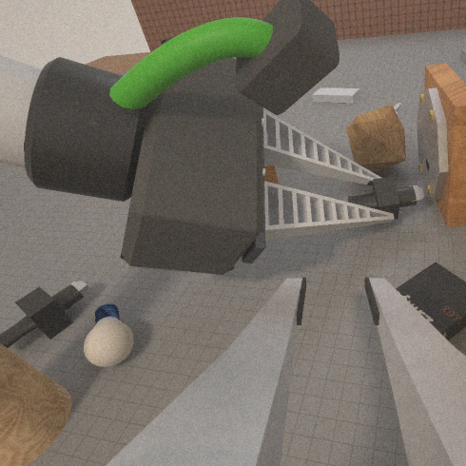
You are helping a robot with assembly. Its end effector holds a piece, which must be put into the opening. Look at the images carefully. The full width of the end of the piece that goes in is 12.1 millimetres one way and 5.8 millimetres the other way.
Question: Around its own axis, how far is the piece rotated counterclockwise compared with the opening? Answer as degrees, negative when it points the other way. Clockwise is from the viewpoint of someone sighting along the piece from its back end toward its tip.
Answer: -24

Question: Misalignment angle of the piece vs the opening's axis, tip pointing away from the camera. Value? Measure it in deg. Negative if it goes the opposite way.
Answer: 4

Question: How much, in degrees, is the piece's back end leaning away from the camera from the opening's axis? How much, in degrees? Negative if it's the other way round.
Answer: -4

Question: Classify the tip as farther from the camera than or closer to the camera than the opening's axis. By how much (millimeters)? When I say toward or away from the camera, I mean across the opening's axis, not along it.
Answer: Unclear from this view: somewhere between 22.0 mm closer and 6.0 mm closer. I'd look again from closer, or from another side.

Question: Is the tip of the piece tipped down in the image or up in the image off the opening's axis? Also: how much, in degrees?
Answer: 2° up

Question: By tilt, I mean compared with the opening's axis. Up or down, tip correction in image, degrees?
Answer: Down 2°
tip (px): (422, 194)
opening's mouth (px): (427, 165)
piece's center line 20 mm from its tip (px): (393, 198)
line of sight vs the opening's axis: 79°
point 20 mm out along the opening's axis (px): (399, 168)
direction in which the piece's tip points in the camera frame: [0.99, -0.14, -0.03]
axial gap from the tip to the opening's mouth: 7.5 mm
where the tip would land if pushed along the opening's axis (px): (434, 192)
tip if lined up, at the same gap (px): (417, 166)
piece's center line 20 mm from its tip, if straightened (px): (393, 196)
